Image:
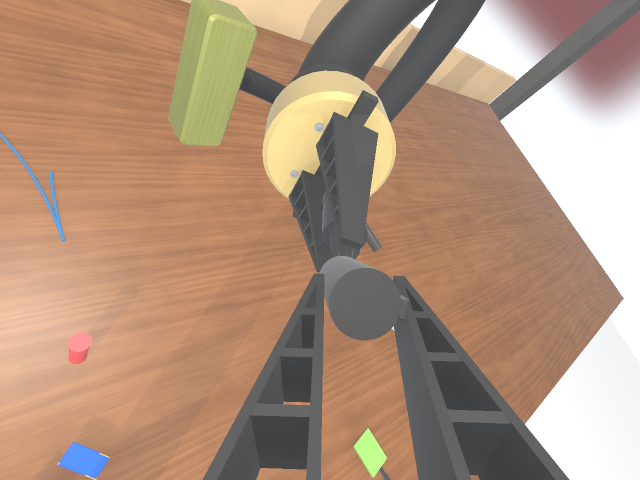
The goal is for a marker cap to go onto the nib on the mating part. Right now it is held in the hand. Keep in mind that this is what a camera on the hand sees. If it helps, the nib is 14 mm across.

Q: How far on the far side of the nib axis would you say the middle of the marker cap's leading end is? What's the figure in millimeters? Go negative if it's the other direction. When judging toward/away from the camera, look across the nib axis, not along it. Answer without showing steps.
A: -0.5
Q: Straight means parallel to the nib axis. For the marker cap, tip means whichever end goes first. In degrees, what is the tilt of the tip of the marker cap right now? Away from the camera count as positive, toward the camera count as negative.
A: +33.2°
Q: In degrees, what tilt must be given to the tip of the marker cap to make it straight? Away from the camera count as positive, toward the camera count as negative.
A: -33.2°
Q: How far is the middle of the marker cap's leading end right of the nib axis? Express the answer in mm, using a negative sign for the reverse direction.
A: -2.4
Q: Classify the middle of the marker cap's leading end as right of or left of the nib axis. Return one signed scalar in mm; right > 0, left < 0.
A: -2.4
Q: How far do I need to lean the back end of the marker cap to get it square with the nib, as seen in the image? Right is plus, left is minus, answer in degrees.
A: -6.6°
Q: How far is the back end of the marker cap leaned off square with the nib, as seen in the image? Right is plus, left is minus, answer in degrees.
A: 6.6°
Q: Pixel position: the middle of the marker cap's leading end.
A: [341, 278]
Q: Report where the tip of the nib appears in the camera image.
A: [346, 261]
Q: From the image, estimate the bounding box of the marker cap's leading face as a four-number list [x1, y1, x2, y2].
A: [319, 255, 363, 300]
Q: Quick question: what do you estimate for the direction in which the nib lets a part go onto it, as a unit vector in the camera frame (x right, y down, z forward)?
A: [0.02, -0.56, 0.83]
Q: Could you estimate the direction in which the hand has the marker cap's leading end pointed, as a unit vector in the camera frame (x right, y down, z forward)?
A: [-0.05, -0.01, 1.00]
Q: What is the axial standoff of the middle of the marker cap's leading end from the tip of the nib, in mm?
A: 11.3 mm
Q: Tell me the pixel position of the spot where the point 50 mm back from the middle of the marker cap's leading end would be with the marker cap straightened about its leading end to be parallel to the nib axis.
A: [346, 397]
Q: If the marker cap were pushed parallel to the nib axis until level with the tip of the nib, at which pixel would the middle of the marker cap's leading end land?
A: [340, 260]
